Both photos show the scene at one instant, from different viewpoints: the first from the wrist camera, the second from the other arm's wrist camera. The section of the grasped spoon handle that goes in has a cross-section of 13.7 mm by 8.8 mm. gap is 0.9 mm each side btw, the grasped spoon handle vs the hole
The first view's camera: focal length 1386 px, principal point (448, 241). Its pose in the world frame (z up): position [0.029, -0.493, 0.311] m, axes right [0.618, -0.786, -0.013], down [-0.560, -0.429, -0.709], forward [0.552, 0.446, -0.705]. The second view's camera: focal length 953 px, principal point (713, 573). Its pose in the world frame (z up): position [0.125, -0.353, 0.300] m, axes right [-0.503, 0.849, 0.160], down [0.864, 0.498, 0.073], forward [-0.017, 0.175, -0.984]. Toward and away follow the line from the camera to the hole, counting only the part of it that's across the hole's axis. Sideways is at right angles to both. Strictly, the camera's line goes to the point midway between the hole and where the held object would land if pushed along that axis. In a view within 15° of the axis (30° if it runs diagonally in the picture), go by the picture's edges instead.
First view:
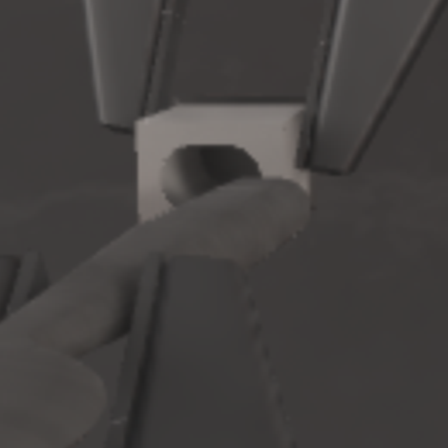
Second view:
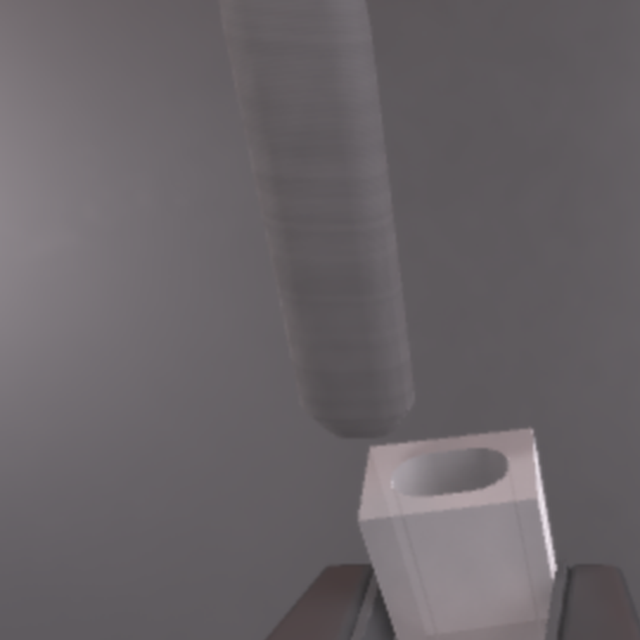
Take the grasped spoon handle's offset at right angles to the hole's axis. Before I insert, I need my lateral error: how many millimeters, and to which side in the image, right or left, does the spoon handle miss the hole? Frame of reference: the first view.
9.9 mm, right
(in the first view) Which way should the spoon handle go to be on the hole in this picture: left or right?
left
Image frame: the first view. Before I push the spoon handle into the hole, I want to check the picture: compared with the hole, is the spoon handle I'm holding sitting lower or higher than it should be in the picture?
lower
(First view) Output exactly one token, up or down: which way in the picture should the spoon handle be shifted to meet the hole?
up
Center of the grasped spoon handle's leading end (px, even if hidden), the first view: (271, 203)
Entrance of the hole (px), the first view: (210, 178)
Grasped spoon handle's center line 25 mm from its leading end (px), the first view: (225, 230)
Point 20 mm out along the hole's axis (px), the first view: (186, 196)
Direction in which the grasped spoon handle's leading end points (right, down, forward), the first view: [0.11, -0.17, 0.98]
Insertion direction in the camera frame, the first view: [0.00, -0.17, 0.99]
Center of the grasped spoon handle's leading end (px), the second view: (363, 427)
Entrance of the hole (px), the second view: (450, 471)
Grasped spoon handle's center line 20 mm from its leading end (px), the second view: (338, 277)
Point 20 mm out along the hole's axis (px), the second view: (417, 331)
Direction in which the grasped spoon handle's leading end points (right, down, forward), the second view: [-0.09, 0.77, 0.63]
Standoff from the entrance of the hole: 6.3 mm
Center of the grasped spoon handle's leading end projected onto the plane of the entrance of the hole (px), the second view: (375, 468)
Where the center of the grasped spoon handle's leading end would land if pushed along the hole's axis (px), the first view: (276, 198)
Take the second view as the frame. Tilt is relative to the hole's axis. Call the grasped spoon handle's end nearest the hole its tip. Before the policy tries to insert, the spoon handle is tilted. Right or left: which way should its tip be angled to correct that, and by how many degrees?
Right, 6 degrees
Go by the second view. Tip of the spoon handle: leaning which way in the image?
Left
